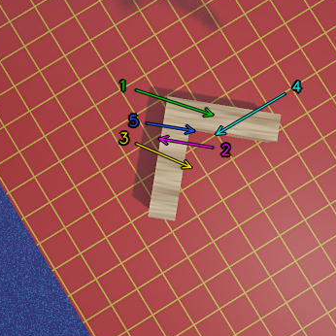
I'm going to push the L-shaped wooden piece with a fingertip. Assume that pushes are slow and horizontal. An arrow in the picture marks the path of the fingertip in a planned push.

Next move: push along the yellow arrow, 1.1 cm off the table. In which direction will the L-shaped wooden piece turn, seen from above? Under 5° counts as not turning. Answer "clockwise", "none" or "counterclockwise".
counterclockwise
